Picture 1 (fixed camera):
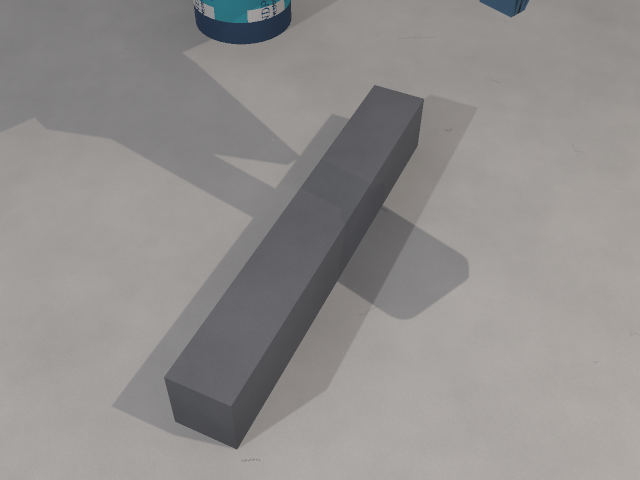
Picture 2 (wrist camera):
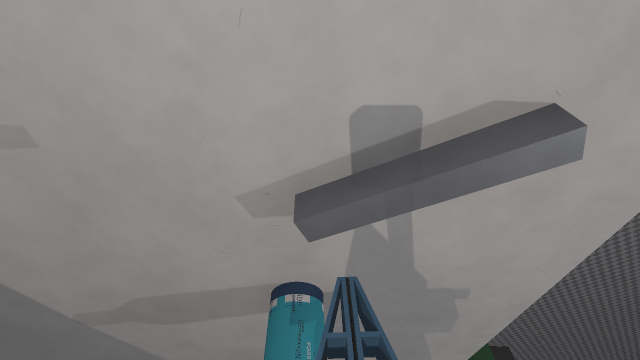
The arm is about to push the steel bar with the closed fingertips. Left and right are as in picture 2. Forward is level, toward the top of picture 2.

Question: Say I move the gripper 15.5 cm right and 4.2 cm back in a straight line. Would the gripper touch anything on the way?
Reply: No.
